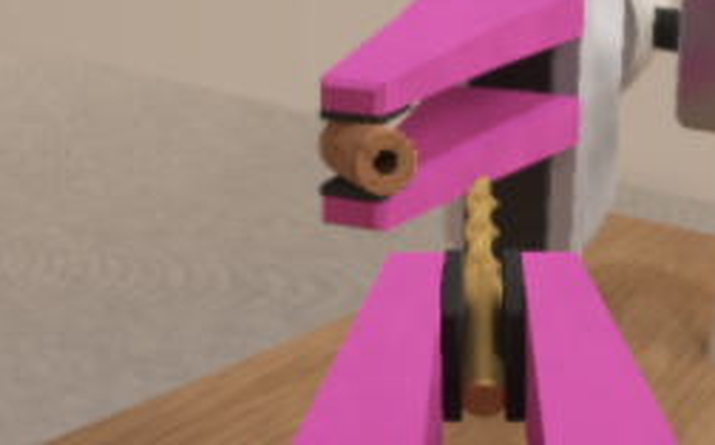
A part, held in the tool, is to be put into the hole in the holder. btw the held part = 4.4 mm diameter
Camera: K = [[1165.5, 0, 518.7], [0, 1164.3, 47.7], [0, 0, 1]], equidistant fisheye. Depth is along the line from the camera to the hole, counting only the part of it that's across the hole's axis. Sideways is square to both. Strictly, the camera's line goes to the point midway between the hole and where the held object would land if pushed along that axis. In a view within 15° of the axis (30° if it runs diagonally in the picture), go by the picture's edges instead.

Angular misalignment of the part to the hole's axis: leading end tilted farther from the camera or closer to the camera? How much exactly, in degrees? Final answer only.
17 degrees farther

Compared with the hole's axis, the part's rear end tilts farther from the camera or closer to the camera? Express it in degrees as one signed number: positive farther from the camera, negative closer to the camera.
-17

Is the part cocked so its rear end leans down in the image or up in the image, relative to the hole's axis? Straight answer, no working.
down

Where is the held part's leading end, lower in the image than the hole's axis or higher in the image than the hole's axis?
higher

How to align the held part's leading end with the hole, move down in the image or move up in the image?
down

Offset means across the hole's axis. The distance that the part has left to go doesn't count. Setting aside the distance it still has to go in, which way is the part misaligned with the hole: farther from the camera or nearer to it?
Nearer

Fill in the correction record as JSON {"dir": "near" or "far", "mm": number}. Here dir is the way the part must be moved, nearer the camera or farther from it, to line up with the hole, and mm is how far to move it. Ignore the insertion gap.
{"dir": "far", "mm": 1.4}
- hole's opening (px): (386, 163)
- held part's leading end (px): (482, 189)
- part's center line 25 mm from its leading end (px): (482, 255)
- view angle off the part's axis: 19 degrees
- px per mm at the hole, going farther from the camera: 5.2
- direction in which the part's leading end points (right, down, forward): [-0.03, -0.22, 0.98]
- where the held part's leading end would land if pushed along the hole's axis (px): (386, 146)
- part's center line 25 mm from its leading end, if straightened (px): (561, 224)
